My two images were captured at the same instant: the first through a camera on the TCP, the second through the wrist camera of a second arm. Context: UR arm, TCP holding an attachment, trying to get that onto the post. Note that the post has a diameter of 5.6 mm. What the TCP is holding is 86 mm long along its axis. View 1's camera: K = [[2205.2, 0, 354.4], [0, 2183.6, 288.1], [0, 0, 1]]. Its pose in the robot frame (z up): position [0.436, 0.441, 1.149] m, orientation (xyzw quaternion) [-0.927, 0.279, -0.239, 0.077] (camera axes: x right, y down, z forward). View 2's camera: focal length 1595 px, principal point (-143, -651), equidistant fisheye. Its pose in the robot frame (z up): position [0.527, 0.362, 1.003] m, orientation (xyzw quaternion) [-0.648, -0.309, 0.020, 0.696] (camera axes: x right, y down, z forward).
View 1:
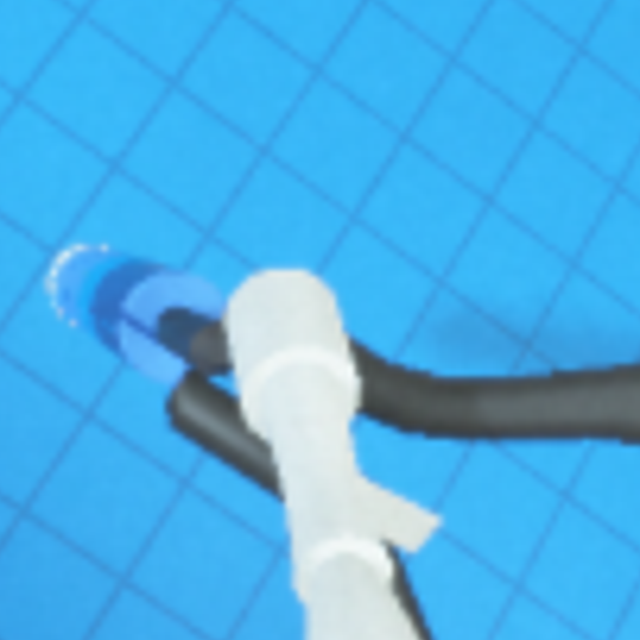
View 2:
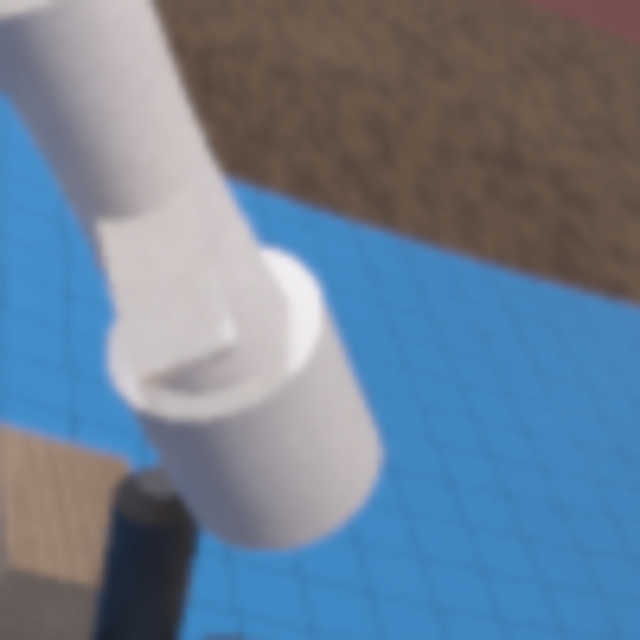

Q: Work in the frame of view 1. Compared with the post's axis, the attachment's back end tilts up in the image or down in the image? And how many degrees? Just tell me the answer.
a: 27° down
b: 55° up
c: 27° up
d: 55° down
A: a
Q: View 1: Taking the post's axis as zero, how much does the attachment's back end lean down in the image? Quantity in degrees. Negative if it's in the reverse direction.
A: +27
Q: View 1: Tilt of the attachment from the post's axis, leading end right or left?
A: Right
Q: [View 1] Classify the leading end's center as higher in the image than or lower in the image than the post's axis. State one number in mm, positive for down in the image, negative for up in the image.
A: -4
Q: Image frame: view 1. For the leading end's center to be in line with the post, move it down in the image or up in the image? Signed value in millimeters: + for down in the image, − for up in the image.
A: +4
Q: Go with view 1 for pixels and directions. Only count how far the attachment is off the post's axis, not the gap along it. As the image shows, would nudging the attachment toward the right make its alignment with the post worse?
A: Yes
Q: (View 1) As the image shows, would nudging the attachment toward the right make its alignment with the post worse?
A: Yes
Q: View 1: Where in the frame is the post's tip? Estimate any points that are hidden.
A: (219, 351)
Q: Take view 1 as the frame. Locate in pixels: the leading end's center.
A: (280, 315)
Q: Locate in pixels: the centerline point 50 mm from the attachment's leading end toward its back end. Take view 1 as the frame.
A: (356, 630)
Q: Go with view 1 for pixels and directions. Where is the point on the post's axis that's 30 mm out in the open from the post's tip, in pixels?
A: (271, 377)
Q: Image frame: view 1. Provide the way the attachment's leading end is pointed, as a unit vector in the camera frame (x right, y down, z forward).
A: [-0.15, -0.50, 0.85]
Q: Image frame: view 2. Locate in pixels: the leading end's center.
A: (283, 471)
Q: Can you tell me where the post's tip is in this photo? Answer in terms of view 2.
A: (162, 479)
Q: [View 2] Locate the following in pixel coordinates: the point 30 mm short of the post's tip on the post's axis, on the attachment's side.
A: (217, 42)
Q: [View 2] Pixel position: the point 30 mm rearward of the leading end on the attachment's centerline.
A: (125, 149)
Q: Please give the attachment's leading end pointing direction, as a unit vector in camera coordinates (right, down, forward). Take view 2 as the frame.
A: [0.39, 0.89, 0.23]
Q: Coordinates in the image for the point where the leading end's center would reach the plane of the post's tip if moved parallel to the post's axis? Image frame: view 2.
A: (277, 502)
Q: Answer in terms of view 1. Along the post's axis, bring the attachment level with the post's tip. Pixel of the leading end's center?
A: (276, 313)
